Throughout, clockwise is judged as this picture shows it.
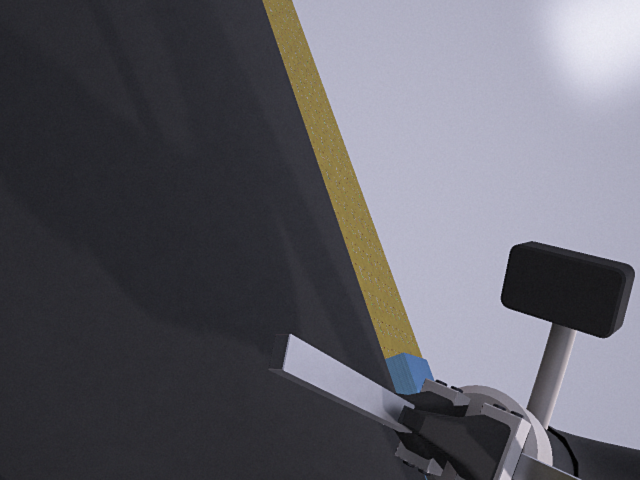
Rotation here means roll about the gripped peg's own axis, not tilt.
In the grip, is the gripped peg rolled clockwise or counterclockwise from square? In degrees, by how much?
Counterclockwise, 18.9 deg
